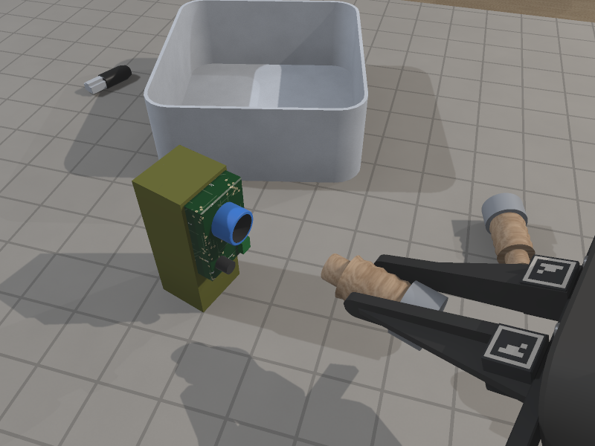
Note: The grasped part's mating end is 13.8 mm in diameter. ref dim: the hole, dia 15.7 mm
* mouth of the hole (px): (242, 228)
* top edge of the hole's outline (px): (249, 214)
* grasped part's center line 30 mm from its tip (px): (384, 296)
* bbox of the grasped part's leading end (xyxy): [320, 253, 335, 278]
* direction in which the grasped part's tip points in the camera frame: [-0.82, -0.44, 0.37]
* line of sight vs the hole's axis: 62°
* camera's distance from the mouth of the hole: 26.8 cm
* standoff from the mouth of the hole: 47.6 mm
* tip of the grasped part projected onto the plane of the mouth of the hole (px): (247, 226)
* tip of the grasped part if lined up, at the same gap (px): (324, 269)

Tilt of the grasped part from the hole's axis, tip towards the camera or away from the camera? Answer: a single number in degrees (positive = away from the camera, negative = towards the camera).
-1

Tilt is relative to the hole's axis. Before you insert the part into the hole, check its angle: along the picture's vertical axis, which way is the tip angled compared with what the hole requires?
Up

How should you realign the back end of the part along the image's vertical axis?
Tilt it up
